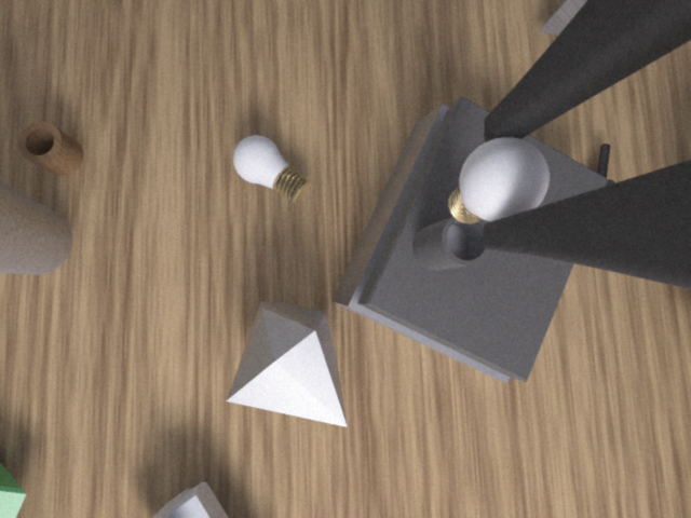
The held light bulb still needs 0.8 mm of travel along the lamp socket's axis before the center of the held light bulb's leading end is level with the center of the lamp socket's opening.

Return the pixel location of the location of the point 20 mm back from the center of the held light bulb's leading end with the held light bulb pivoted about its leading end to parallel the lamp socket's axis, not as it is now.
[503, 189]

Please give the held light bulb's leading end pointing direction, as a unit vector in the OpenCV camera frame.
[-0.04, 0.09, 0.99]

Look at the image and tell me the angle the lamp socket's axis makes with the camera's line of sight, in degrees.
27

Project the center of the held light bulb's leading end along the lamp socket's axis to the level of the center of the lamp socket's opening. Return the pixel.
[466, 205]

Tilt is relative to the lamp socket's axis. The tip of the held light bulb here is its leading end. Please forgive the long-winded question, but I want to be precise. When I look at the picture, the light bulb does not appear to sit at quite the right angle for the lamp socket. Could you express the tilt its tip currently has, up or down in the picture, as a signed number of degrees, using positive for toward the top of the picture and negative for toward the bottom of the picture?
-4°

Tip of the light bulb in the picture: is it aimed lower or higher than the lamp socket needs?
lower

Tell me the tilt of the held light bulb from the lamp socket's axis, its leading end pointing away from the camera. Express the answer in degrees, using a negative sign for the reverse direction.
6

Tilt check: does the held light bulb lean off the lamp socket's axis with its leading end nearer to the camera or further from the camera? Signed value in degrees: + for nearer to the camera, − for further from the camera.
-6

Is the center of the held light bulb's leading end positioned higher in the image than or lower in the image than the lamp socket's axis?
Higher

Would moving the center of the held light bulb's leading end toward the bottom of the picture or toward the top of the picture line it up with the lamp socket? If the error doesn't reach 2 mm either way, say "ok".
Down

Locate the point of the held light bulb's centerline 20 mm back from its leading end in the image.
[494, 186]

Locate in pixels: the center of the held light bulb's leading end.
[467, 204]

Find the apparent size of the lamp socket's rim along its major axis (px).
43

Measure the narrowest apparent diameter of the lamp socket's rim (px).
40

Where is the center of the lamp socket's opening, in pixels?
[467, 239]
